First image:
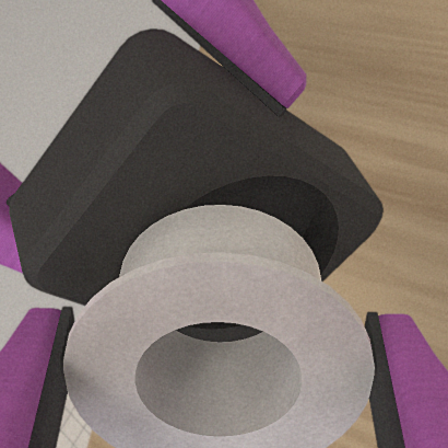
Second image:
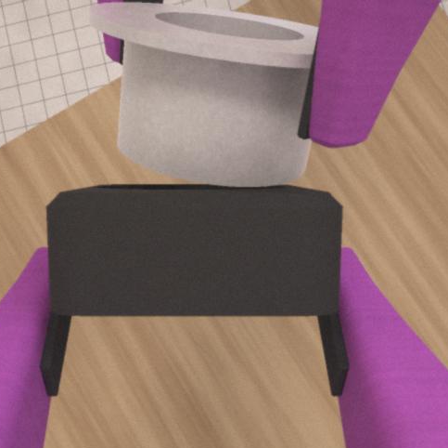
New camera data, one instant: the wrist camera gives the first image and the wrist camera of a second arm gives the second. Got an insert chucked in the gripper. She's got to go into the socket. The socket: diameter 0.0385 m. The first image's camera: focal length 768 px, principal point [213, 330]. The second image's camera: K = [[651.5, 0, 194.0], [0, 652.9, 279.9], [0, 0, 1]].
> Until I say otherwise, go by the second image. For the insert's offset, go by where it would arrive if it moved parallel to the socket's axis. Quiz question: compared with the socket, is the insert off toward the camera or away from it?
Toward it

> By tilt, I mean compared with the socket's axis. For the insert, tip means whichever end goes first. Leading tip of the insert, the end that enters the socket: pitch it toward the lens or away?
Toward the lens

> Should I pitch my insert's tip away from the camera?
No.

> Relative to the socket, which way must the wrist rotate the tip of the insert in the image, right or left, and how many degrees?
Right, 7 degrees

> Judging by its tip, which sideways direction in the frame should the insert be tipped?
Right

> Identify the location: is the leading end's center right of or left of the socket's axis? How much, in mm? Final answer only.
4.1 mm right

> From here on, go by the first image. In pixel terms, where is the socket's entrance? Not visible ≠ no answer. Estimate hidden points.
[244, 259]

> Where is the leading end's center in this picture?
[220, 289]

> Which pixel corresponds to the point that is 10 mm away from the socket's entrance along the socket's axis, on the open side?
[262, 296]

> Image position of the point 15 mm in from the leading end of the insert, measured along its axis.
[219, 347]

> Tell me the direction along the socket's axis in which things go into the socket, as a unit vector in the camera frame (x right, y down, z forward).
[-0.30, -0.73, 0.61]

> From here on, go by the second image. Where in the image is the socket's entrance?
[191, 186]

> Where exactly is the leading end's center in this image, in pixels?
[211, 152]

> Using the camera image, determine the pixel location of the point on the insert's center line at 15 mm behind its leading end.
[223, 72]

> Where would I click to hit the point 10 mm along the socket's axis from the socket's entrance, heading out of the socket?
[191, 136]

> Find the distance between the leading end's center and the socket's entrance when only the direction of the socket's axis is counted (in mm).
6.7

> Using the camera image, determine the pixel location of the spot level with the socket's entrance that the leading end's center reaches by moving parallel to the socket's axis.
[211, 187]

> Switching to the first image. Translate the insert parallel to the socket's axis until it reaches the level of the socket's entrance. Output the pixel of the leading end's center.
[208, 264]
